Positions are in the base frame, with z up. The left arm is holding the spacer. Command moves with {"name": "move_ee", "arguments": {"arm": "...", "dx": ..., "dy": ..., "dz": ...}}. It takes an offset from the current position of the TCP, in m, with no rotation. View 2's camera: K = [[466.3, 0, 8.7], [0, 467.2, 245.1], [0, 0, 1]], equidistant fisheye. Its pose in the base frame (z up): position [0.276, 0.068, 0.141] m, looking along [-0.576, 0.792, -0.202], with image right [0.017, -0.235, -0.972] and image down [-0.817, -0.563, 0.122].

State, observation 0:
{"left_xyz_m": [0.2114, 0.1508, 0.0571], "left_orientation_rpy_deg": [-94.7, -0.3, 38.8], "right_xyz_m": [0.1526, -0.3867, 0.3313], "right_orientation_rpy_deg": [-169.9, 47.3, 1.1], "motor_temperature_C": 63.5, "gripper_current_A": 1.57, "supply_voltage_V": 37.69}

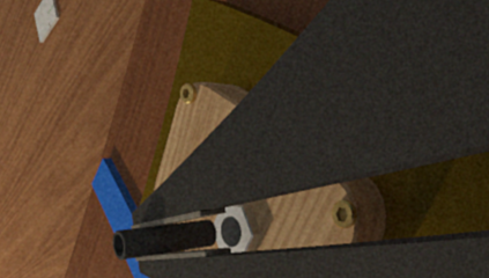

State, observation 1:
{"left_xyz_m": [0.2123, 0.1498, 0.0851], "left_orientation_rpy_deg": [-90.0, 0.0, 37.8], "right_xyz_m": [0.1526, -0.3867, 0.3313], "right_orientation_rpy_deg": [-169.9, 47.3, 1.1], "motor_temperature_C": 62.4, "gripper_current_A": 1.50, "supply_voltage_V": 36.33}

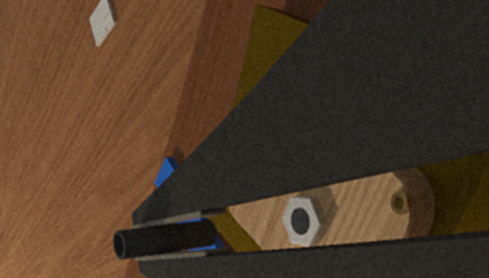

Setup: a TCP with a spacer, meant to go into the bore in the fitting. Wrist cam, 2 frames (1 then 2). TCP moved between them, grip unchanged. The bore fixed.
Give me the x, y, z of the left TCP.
[0.2123, 0.1498, 0.0851]
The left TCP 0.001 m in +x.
{"name": "move_ee", "arguments": {"arm": "left", "dx": 0.0010, "dy": 0.0000, "dz": 0.0000}}
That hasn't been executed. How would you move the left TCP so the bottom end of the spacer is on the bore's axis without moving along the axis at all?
{"name": "move_ee", "arguments": {"arm": "left", "dx": -0.0006, "dy": 0.0001, "dz": 0.0000}}
